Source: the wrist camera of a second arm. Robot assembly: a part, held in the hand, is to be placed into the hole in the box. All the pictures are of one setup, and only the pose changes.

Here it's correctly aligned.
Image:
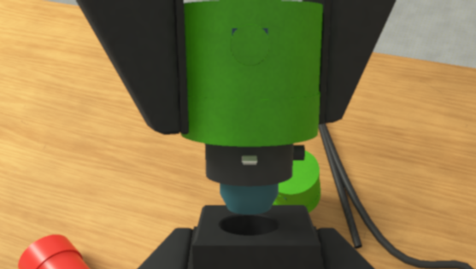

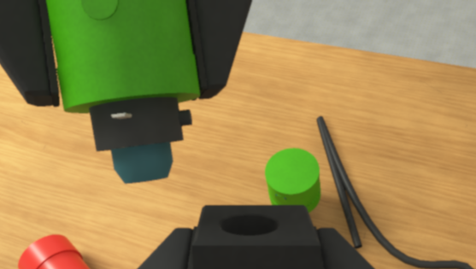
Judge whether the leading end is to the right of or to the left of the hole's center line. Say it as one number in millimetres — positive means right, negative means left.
-25.1
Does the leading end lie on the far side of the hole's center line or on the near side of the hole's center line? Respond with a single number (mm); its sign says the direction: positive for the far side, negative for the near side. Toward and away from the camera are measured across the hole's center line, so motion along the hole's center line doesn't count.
4.0
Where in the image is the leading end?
x=146, y=180
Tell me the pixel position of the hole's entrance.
x=249, y=223
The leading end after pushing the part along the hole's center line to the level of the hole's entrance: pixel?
x=149, y=222

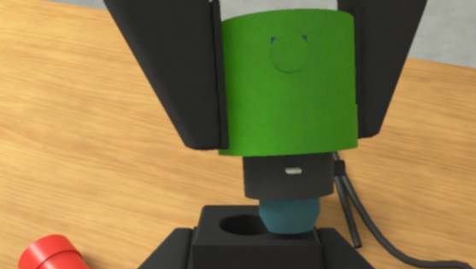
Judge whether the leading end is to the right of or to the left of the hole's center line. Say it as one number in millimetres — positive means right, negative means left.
10.2
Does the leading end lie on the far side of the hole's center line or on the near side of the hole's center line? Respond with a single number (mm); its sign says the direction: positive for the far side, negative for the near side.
-5.4
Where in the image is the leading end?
x=290, y=228
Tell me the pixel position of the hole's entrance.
x=249, y=223
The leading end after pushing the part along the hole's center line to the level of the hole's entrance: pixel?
x=290, y=232

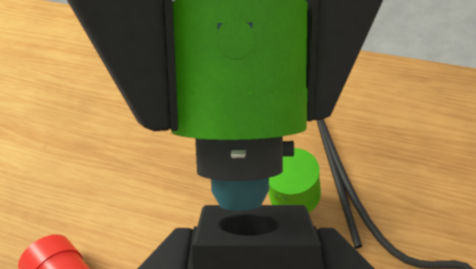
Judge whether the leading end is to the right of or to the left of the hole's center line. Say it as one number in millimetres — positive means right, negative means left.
-2.1
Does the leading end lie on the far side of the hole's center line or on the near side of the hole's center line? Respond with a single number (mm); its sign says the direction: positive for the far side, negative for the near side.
0.9
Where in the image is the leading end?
x=240, y=204
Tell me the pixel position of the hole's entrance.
x=249, y=223
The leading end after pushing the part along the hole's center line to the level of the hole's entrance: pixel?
x=240, y=222

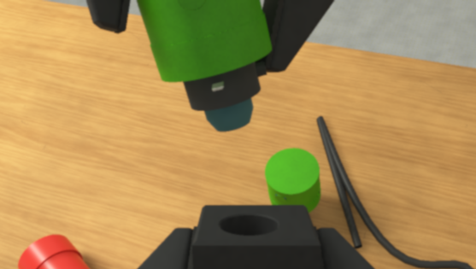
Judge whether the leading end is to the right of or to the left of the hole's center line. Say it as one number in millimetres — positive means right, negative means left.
-4.2
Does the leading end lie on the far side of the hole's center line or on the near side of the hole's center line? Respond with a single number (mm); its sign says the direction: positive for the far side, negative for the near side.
30.6
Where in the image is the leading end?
x=233, y=124
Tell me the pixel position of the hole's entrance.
x=249, y=223
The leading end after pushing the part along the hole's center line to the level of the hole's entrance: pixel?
x=233, y=188
